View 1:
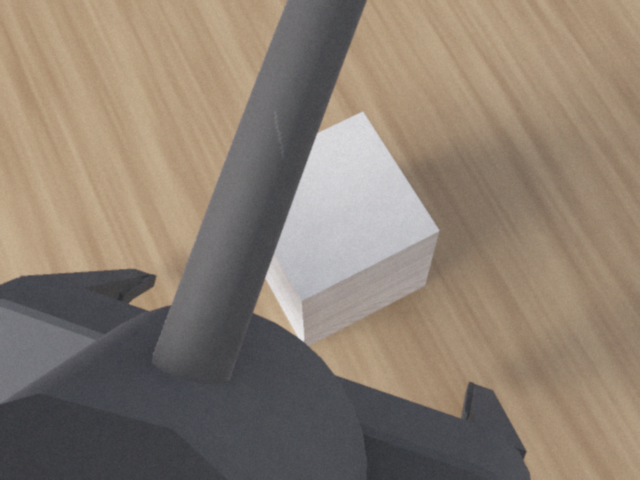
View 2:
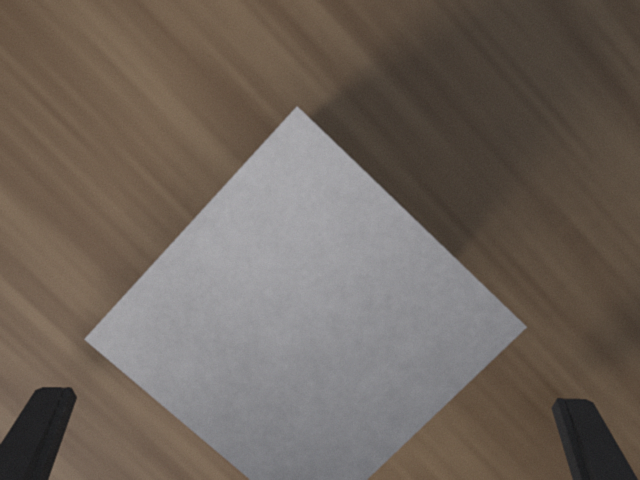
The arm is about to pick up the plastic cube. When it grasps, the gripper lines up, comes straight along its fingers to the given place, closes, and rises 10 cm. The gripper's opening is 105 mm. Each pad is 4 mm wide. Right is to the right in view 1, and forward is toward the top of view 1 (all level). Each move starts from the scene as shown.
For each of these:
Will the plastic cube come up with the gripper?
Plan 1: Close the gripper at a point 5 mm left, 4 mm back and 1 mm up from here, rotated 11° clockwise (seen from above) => No.
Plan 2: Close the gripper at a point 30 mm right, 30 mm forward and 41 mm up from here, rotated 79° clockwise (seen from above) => No.
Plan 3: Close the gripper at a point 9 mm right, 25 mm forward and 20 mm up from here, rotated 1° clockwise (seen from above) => Yes.
